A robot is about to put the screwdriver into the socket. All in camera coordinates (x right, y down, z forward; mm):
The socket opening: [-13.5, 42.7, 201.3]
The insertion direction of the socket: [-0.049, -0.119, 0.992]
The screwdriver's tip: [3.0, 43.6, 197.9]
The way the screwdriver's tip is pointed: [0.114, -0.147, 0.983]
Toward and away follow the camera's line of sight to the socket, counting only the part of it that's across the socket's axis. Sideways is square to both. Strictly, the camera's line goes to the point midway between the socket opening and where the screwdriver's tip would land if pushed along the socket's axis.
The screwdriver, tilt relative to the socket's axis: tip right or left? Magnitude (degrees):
Right, 9°
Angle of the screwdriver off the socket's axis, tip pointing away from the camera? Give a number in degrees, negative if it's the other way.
-1
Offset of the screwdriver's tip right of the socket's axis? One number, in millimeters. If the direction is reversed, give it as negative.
16.2
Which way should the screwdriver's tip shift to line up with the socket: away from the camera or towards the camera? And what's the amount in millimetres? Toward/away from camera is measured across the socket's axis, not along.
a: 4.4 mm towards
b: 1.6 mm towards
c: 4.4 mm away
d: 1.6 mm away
b
